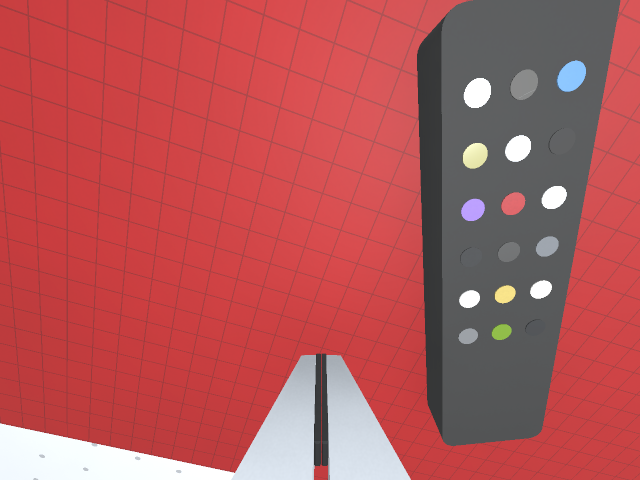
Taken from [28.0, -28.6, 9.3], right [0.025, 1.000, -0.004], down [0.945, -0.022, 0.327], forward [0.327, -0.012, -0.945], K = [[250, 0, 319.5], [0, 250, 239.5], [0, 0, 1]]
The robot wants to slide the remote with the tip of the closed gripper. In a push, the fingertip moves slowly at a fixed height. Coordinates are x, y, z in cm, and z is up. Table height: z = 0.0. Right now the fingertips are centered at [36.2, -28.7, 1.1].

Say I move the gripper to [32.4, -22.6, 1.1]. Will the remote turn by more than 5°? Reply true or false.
false
